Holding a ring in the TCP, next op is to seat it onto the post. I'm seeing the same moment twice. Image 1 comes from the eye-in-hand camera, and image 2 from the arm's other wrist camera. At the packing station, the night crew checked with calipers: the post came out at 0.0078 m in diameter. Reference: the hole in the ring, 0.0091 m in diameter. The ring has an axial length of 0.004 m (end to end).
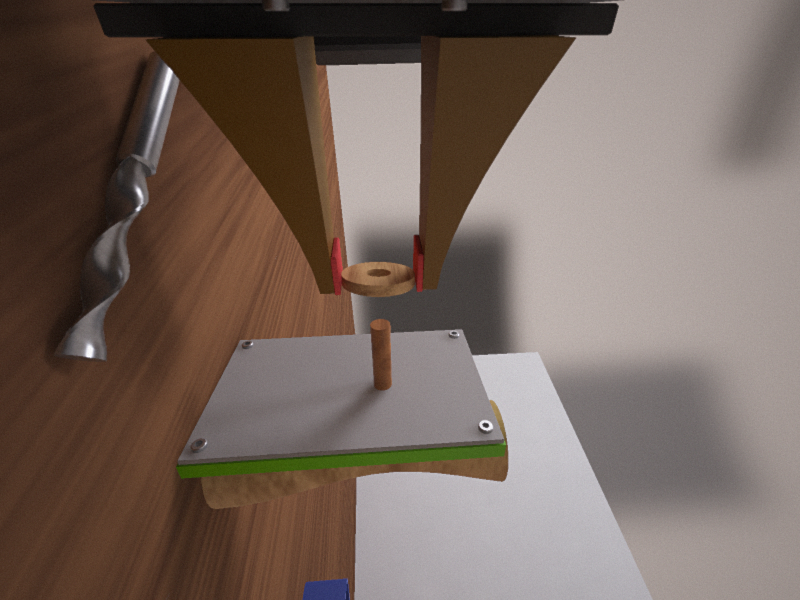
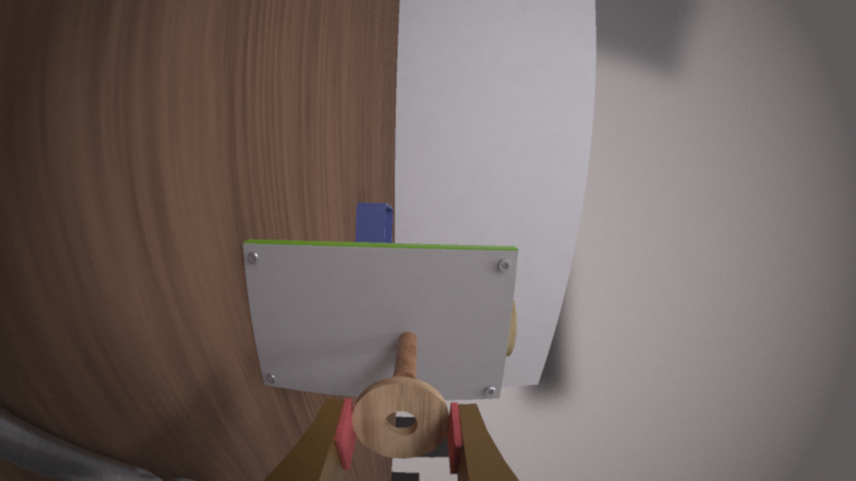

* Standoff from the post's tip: 17.8 mm
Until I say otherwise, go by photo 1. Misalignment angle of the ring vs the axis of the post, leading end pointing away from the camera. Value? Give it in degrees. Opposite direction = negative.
-7
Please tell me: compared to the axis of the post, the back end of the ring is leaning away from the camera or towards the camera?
Away
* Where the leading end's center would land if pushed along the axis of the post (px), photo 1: [380, 324]
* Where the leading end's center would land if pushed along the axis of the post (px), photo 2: [404, 381]
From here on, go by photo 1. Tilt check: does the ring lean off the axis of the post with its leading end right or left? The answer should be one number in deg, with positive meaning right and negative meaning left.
-2
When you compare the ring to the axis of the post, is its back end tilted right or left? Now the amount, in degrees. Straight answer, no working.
2° right
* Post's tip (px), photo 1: [380, 324]
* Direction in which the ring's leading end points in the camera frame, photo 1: [-0.02, 0.92, 0.39]
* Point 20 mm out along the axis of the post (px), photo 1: [378, 278]
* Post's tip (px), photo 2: [404, 381]
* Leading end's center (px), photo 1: [378, 283]
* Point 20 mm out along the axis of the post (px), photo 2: [400, 421]
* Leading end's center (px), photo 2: [401, 416]
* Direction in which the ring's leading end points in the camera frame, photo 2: [-0.06, -0.06, 1.00]
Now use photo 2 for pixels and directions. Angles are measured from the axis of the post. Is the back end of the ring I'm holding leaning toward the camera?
Yes.
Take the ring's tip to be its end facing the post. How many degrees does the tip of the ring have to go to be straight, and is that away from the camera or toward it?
7°, toward the camera
